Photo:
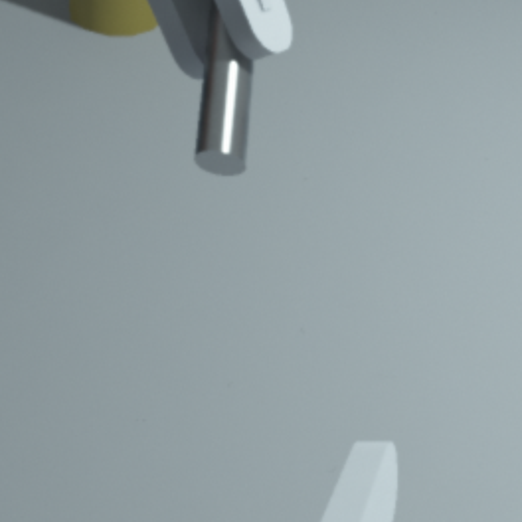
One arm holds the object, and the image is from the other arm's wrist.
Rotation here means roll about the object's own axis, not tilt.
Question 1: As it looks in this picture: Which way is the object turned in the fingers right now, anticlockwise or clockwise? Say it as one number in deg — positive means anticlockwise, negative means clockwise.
-18
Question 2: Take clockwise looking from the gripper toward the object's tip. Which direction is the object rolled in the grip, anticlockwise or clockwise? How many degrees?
18° anticlockwise
